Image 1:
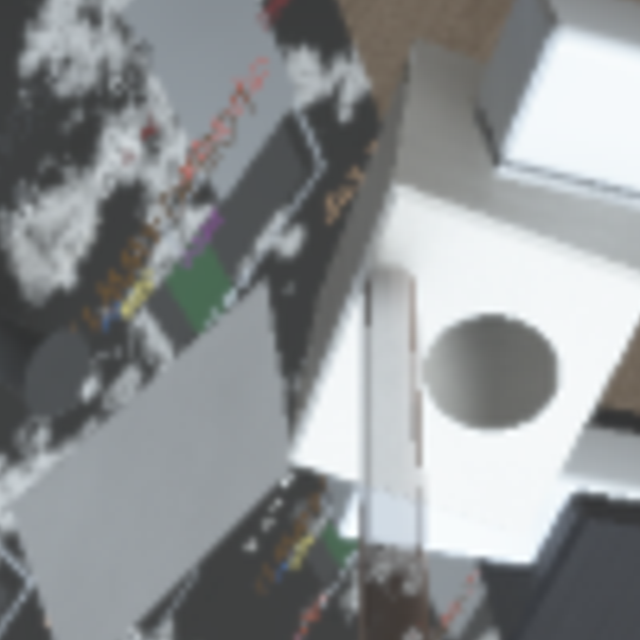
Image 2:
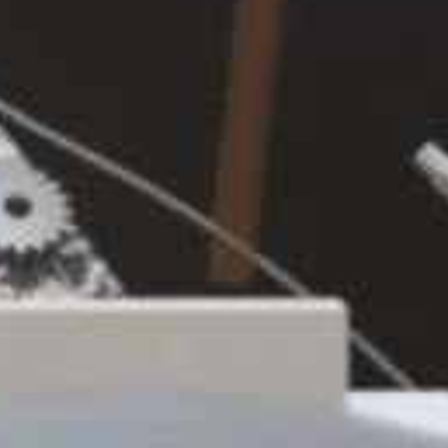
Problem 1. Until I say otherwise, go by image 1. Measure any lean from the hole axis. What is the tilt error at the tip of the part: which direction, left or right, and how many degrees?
Left, 4.2°

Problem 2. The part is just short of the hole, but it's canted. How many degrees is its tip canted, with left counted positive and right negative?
+4.2°

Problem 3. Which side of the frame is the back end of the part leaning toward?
Right

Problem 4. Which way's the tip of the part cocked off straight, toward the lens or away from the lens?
Away

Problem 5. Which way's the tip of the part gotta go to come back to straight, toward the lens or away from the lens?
Toward

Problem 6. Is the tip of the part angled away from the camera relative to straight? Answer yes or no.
yes

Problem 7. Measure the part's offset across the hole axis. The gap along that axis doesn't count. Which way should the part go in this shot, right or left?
It should go right.

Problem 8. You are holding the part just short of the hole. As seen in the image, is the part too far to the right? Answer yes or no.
No

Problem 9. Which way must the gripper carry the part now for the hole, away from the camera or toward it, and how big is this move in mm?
Away from the camera, 9.6 mm.

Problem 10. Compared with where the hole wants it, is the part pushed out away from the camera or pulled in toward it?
Pulled in
